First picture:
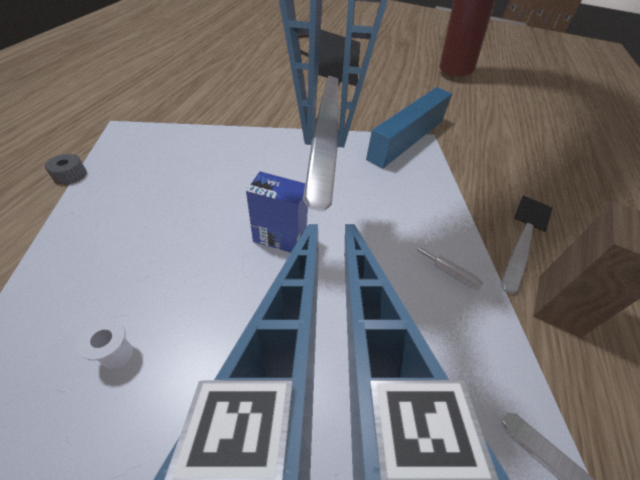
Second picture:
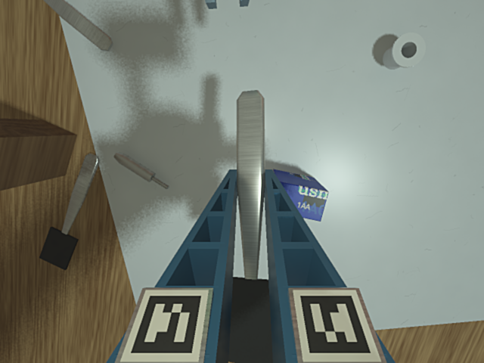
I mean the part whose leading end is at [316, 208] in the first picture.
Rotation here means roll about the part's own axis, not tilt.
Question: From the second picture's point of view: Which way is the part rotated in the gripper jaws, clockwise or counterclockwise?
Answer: counterclockwise

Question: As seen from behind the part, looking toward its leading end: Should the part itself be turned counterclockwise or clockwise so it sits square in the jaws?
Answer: clockwise

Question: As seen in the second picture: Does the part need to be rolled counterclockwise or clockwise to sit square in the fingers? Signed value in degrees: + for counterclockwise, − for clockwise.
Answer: -14.1

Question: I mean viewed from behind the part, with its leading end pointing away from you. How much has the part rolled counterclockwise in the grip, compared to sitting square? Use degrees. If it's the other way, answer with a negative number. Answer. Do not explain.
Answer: 14.1
